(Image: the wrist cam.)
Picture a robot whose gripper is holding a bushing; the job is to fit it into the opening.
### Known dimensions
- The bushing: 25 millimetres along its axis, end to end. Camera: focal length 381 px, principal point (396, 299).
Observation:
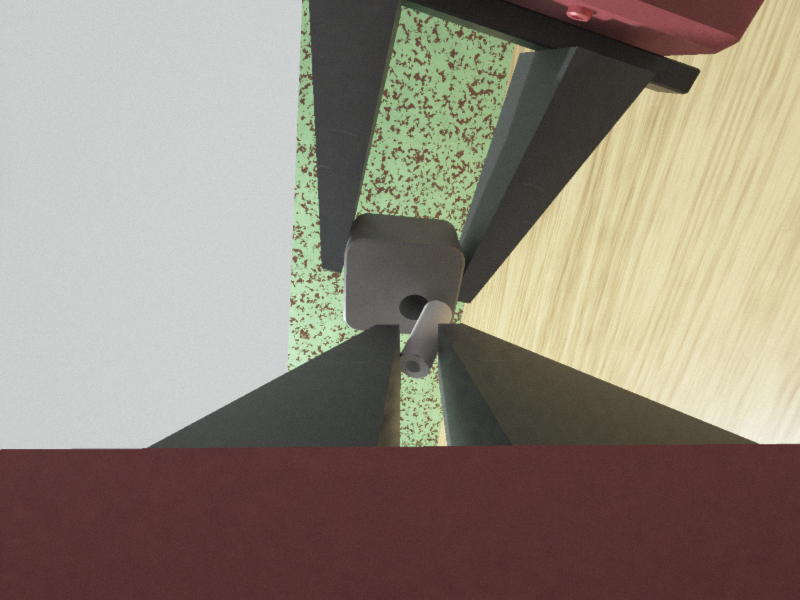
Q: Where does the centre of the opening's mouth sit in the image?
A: (414, 307)

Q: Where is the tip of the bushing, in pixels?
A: (437, 312)

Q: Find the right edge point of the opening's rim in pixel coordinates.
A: (429, 306)

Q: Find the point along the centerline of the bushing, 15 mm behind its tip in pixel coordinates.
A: (423, 343)

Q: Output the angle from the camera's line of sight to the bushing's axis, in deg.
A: 39.5 degrees

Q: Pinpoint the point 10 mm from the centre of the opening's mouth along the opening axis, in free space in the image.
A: (415, 326)

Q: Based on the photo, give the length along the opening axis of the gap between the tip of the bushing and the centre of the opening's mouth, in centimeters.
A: 0.31 cm

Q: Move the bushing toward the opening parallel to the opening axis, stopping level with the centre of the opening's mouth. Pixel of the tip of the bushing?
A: (437, 307)

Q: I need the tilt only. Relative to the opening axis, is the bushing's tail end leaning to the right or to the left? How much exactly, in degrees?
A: Left, 20.1 degrees

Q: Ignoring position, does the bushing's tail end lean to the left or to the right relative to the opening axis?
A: Left

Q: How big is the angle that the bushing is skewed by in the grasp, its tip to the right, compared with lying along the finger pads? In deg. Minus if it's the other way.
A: 19.6

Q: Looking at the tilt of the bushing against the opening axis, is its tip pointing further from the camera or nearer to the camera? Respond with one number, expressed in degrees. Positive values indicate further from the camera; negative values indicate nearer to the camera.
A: -1.2
